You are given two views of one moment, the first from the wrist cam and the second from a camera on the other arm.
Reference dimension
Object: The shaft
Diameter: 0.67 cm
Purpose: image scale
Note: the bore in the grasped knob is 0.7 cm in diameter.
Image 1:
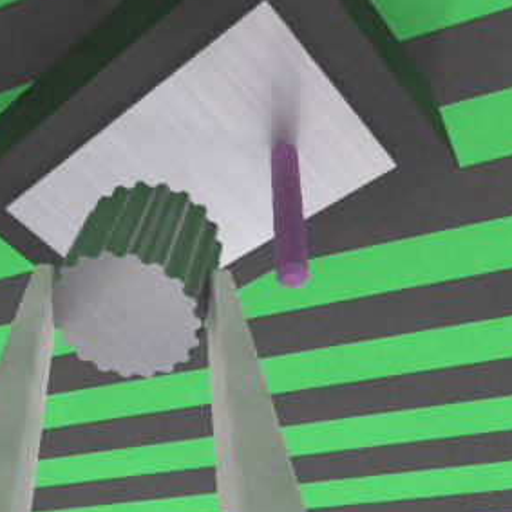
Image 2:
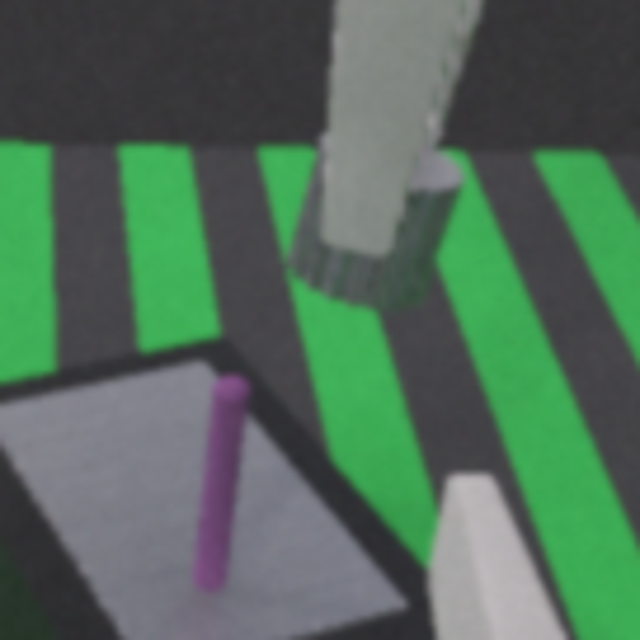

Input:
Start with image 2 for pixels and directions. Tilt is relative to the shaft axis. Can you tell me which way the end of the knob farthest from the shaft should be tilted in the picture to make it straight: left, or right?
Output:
Left

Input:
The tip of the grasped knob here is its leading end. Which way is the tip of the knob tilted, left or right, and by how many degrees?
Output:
Left, 8 degrees

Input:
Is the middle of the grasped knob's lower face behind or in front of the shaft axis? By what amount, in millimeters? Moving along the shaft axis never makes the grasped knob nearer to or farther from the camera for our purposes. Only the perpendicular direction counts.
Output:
25.5 mm behind

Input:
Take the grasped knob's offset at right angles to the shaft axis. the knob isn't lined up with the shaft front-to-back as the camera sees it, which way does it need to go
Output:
forward, toward the camera

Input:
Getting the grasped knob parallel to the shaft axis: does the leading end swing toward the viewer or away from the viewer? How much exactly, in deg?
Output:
6° away

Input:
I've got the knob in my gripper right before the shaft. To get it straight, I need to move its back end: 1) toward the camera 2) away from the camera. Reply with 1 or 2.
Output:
1

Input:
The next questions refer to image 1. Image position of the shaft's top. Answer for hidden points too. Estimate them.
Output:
(292, 279)

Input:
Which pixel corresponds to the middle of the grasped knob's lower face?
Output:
(152, 243)

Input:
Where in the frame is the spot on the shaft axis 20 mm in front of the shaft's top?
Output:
(297, 351)

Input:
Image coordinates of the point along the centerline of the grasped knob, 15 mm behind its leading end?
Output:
(134, 289)

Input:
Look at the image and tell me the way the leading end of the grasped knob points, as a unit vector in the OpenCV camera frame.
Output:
[0.26, -0.61, 0.75]

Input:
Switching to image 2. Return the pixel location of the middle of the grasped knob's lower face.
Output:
(355, 277)

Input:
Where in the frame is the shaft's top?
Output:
(232, 381)

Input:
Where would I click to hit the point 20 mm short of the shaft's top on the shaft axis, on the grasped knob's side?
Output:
(243, 283)

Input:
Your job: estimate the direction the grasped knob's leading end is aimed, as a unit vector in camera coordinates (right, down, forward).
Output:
[-0.18, 0.79, 0.59]

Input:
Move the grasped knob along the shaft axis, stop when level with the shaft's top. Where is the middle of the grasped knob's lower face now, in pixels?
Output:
(348, 318)

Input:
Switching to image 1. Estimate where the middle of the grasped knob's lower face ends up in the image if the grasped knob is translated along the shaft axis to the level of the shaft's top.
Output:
(156, 215)

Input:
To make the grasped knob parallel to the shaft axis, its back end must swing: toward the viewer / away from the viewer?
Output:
Away
